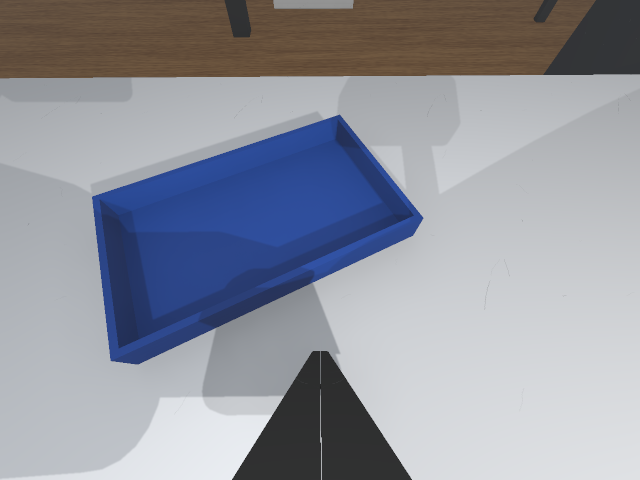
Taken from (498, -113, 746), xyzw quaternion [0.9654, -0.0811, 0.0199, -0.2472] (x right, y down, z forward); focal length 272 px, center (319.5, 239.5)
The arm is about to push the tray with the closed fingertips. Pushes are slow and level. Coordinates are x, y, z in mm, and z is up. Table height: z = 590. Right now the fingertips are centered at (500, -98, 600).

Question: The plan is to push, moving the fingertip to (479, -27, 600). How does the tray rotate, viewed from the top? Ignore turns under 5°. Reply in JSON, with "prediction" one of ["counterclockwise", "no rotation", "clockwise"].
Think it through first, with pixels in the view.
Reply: The push goes from (320, 353) to (267, 237).
In the view, it goes mostly up.
The center of mass is at (258, 220).
The push's line passes through the center of mass.
Pushing up, through the center of mass, slides it with almost no turn.
Answer: {"prediction": "no rotation"}
